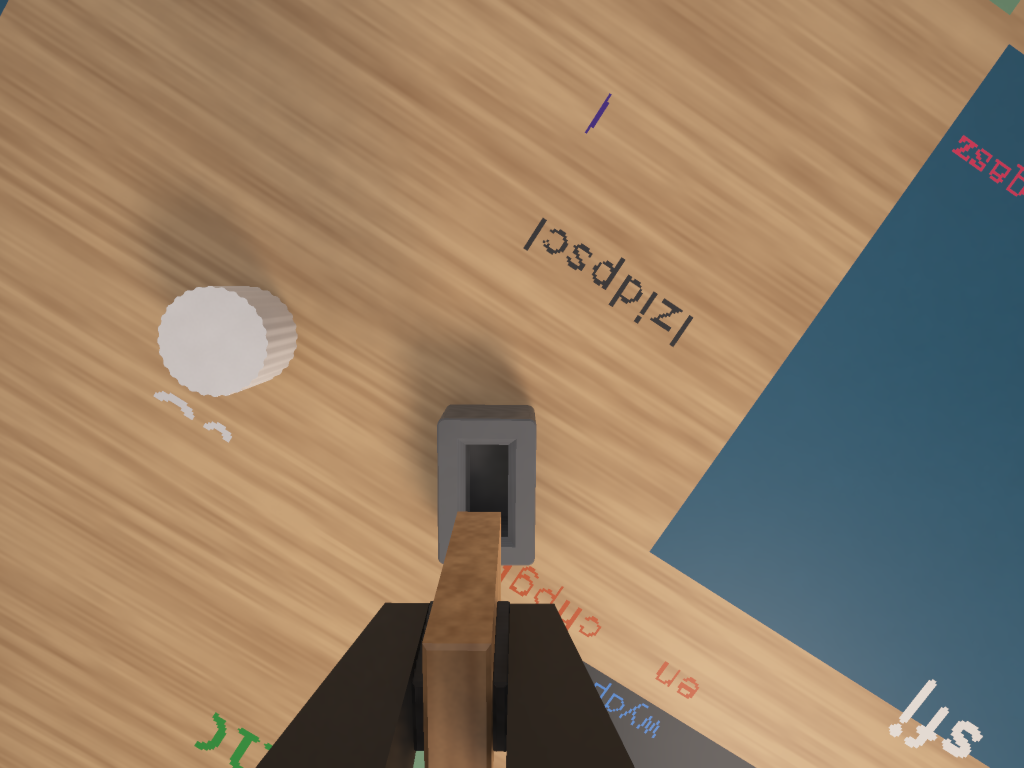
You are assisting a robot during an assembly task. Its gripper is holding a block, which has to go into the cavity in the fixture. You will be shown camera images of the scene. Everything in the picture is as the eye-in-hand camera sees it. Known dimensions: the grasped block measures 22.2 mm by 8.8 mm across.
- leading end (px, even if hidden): (479, 563)
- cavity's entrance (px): (486, 493)
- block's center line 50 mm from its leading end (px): (459, 708)
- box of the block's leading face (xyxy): [460, 513, 498, 611]
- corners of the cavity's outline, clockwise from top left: (464, 446), (508, 446), (507, 539), (465, 539)
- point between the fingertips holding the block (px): (470, 629)
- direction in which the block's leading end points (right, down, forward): [0.01, -0.14, 0.99]
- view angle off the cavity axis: 17°
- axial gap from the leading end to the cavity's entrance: 33.6 mm
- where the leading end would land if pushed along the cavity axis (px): (486, 510)
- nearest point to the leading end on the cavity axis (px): (479, 541)

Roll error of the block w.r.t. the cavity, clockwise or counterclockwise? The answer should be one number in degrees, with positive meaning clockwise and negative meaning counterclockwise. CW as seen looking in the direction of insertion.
0

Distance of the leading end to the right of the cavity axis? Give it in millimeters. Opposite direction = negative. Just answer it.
0.7

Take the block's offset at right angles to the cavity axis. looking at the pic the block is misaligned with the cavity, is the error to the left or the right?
to the right

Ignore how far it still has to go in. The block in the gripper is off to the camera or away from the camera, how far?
Away from the camera, 4.5 mm.
